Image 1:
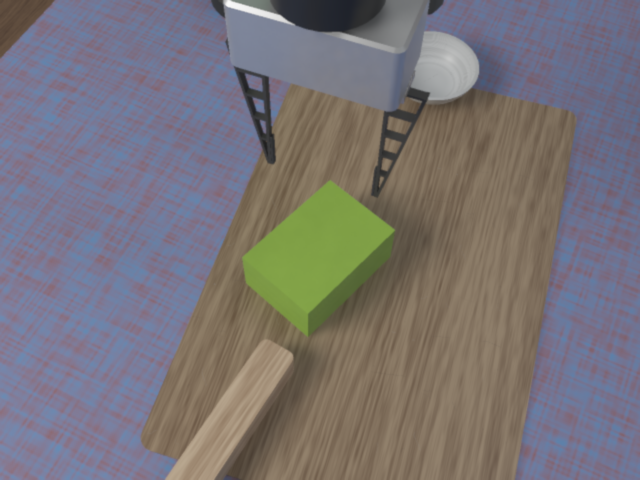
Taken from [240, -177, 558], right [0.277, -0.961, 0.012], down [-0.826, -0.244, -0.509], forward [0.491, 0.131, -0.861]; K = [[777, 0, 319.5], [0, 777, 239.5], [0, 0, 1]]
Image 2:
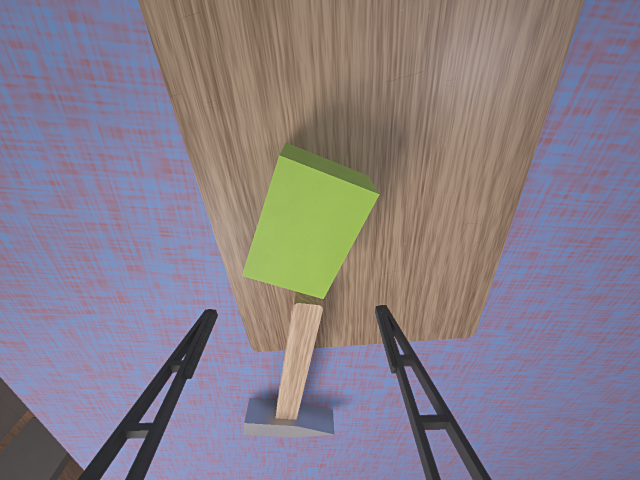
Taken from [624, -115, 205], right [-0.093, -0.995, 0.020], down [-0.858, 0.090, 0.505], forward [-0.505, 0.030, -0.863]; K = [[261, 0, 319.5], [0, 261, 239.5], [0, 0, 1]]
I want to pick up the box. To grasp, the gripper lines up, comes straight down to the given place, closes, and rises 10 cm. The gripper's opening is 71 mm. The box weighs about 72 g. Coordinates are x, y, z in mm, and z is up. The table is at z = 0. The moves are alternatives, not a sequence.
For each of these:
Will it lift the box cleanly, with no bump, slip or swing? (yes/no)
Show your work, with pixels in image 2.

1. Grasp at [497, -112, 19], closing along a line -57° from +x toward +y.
Open fingertips: [294, 278] and [359, 235]
Their height above the table: 19 mm
Way in: clear.
The fingers overlap it by 23 mm from their tips.
They meet a corner or a slope.
That's too steep for friction to hold.
Answer: no

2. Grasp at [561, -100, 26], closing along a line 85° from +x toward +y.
Open fingertips: [253, 191] and [352, 190]
Their height above the table: 26 mm
Way in: a finger hits the box at [356, 200].
Answer: no
